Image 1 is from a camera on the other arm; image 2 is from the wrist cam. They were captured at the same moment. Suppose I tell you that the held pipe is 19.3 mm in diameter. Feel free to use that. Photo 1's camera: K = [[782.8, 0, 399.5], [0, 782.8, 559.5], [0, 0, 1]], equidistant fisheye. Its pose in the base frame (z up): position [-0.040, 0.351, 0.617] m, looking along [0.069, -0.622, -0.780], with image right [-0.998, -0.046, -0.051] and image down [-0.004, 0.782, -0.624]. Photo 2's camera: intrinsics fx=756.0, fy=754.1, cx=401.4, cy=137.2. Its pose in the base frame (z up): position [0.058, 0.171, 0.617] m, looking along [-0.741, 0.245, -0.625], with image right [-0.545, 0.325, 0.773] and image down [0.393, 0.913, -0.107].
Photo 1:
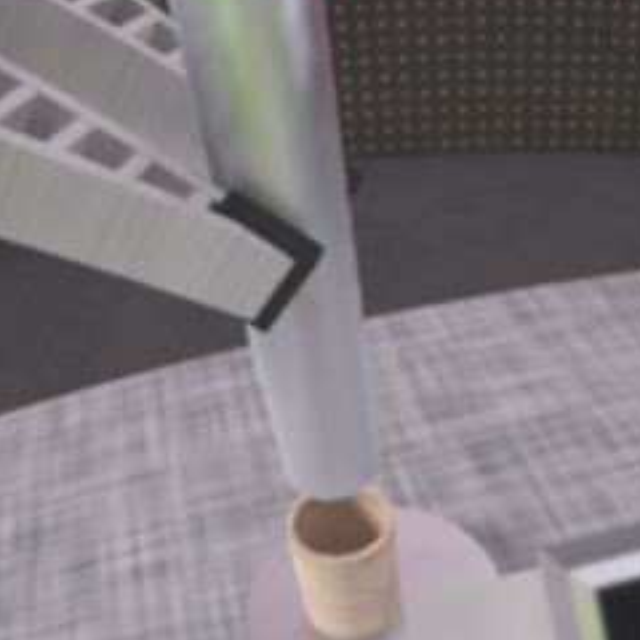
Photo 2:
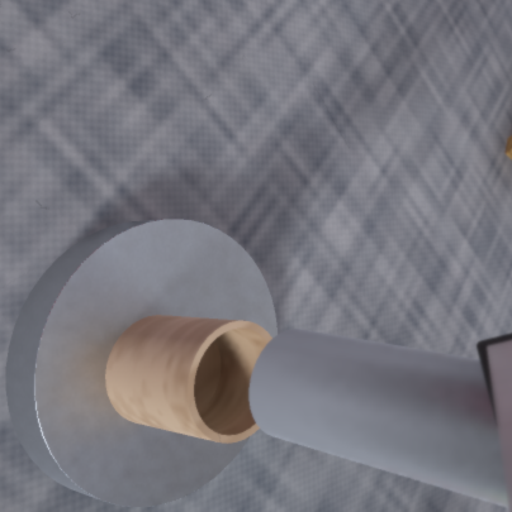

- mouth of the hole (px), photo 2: (237, 380)
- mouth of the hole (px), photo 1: (339, 519)

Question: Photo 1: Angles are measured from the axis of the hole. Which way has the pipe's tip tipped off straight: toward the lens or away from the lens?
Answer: Away from the lens, by 3.9°.
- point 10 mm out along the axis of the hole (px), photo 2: (270, 385)

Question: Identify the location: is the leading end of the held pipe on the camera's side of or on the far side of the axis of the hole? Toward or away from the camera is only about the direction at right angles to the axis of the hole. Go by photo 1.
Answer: far side

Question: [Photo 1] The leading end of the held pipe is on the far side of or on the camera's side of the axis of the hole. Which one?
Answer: far side
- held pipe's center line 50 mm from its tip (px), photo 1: (291, 251)
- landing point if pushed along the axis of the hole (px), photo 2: (234, 374)
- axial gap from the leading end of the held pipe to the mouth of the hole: 16 mm
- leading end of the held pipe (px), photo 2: (289, 382)
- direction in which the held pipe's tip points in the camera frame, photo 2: [-0.79, 0.04, 0.61]
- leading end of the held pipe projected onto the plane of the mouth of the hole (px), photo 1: (341, 514)

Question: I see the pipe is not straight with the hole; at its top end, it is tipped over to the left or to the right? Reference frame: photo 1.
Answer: It is tipped to the left.

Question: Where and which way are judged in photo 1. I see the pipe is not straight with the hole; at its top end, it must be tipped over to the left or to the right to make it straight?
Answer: It must be tipped to the right.
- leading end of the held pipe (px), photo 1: (332, 462)
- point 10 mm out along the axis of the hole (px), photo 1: (334, 487)
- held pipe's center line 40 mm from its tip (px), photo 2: (473, 425)
